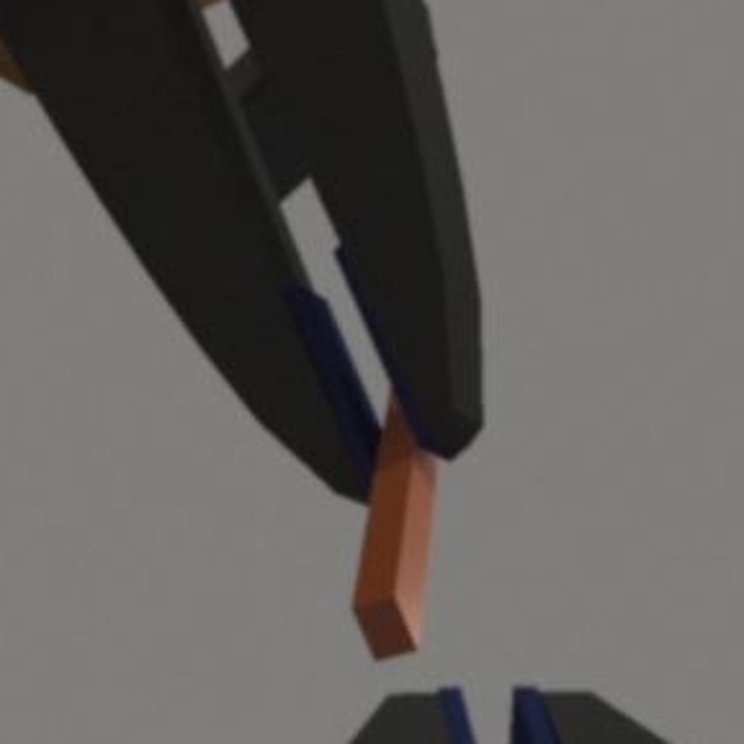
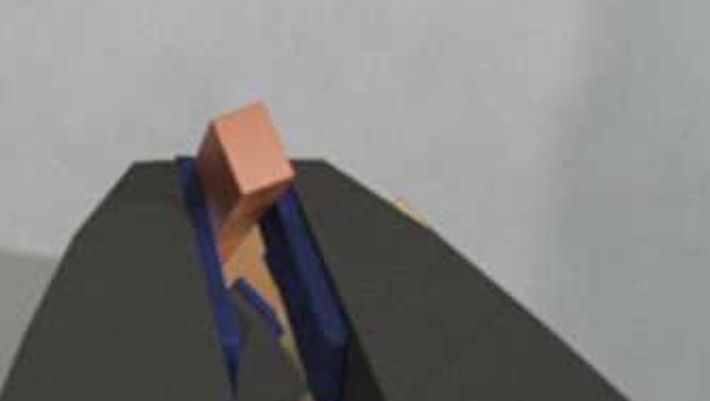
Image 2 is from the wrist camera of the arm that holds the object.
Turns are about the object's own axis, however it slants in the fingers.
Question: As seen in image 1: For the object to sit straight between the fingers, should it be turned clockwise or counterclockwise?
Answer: Counterclockwise
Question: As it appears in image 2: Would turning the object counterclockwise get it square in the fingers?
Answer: No
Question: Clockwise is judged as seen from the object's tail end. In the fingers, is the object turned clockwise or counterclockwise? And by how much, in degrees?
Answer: Counterclockwise, 19.8°
